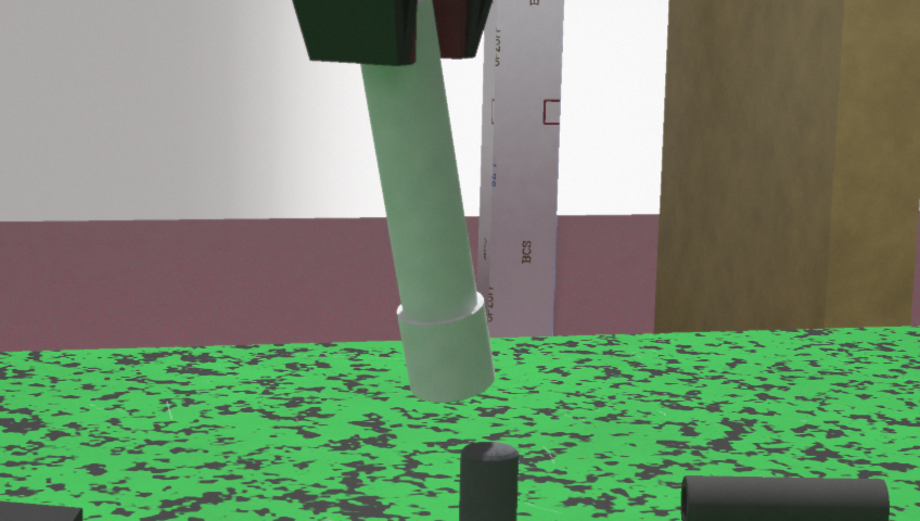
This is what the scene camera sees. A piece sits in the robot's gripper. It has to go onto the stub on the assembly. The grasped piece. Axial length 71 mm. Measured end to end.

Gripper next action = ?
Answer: Swing the piece's top 9° to the right and 12° away from the viewer, pivoting on its leading end. Move the piece 7 mm to the right and 7 mm toward the viewer. Then push it straight on.
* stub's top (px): (489, 448)
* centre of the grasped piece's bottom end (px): (452, 383)
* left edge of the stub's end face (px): (464, 448)
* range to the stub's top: 31.4 cm
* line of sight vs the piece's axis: 64°
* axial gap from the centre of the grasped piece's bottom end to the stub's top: 10 mm
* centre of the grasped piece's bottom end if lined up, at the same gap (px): (491, 393)
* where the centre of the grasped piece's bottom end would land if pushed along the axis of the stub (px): (451, 437)
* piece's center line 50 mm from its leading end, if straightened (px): (459, 104)
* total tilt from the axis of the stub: 16°
